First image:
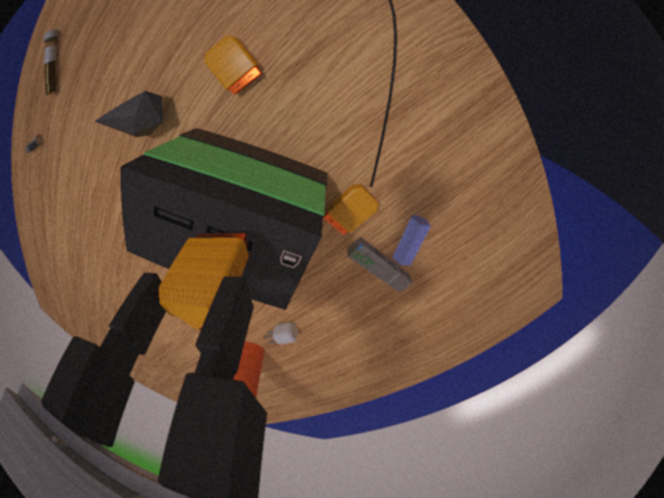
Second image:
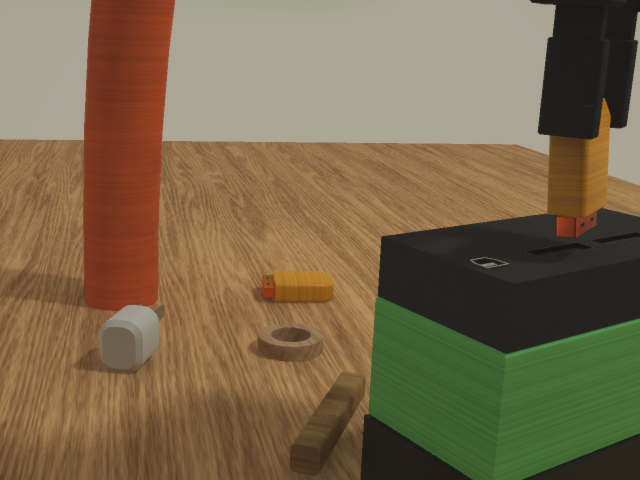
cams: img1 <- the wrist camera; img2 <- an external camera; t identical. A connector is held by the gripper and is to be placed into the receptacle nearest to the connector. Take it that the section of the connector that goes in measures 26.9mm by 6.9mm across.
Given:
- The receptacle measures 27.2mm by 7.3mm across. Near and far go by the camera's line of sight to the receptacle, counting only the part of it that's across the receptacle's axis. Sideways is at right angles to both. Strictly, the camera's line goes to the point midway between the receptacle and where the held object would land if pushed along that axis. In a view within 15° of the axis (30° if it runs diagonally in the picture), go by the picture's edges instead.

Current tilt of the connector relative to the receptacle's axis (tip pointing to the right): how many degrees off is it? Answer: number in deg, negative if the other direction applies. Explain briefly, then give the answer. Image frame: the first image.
Tip at x=222, y=238
30 mm back along its center line: x=199, y=284
If it were straight, that would be at x=198, y=280
The difference has a component of 2.9 px to the right
At about 2.41 px/mm, that's 2.9 / 2.41 = 1.2 mm
Its rear end leans asin(1.2 / 30) = 2° that way, so its tip points to the left
So: -2
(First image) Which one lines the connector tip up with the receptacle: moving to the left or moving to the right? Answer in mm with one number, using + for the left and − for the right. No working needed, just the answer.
-2.9
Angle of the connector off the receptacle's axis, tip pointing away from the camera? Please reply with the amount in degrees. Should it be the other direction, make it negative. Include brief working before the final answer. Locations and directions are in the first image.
Tip at x=222, y=238
30 mm back along its center line: x=199, y=284
If it were straight, that would be at x=198, y=280
The difference has a component of 3.5 px further from the camera
At about 1.48 px/mm, that's 3.5 / 1.48 = 2.4 mm
Its rear end leans asin(2.4 / 30) = 5° that way, so its tip points nearer to the camera
So: -5
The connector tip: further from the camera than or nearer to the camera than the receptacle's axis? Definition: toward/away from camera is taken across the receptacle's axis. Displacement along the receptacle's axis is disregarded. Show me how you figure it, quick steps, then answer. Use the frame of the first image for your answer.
The first image: tip at x=222, y=238, receptacle at x=228, y=238
The second image: tip at x=576, y=230, receptacle at x=559, y=249
Let g be the gap along the axis, d the offset away from the first image's camera, and s the offset to the right in the first image
s ≈ -2.9 mm
In the first image it looks 1.7 mm out along the axis: 0.65 g + 0.76 d + 0.01 s = 1.7
In the second image it looks 7.0 mm out along the axis: 0.97 g + 0.19 d - 0.14 s = 7.0
Solving: g = 7.6 mm, d = -4.3 mm
So: Nearer
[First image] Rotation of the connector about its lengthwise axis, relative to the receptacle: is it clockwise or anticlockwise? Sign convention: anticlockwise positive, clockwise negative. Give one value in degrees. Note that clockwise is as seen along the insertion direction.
24
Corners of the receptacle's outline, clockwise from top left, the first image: x=206, y=224, x=254, y=241, x=251, y=252, x=205, y=235
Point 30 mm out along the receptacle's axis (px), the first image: x=207, y=277
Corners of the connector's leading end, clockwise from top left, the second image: x=554, y=236, x=577, y=223, x=596, y=225, x=576, y=238
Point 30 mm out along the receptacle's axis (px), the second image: x=569, y=163
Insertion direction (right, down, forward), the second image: [-0.04, 0.97, 0.26]
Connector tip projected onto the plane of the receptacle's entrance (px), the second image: x=573, y=252
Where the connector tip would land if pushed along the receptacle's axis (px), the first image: x=227, y=230
